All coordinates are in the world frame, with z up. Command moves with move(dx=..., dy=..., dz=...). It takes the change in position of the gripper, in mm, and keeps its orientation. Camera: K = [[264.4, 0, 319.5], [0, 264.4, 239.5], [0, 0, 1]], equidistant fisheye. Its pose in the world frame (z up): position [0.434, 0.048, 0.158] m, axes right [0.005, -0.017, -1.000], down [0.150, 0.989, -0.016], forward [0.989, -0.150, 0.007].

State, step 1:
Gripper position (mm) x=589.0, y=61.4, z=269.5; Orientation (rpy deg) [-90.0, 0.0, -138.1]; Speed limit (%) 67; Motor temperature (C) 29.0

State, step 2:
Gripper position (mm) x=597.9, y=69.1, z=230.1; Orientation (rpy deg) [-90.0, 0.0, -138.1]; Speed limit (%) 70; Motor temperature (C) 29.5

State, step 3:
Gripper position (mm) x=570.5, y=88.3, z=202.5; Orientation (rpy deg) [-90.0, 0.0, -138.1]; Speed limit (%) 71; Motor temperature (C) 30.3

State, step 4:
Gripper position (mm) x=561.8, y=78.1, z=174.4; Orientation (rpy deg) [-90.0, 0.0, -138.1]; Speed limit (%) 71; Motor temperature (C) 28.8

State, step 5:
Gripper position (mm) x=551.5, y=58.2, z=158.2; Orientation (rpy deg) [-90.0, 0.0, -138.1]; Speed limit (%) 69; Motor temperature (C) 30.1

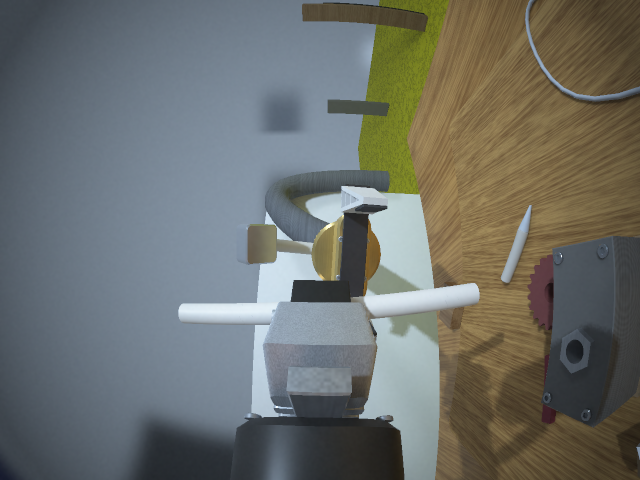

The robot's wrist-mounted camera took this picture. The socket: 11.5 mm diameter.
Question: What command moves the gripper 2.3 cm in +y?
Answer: move(dx=0.0, dy=23.0, dz=0.0)
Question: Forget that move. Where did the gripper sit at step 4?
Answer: x=561.8, y=78.1, z=174.4
